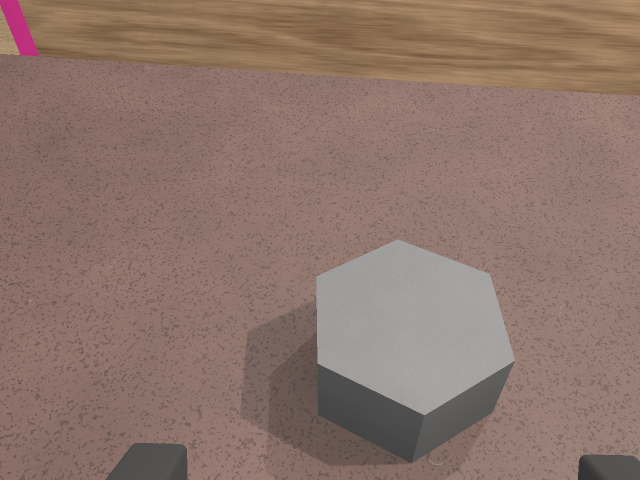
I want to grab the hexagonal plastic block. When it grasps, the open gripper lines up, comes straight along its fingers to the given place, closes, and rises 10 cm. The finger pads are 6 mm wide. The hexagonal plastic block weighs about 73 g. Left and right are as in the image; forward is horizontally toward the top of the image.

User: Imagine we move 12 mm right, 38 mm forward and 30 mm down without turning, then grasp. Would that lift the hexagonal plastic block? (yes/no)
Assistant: no

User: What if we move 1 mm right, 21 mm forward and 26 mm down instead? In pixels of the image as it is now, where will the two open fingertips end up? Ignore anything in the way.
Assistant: [223, 424] and [521, 431]

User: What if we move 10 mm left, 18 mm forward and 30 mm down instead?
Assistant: [182, 443] and [477, 451]
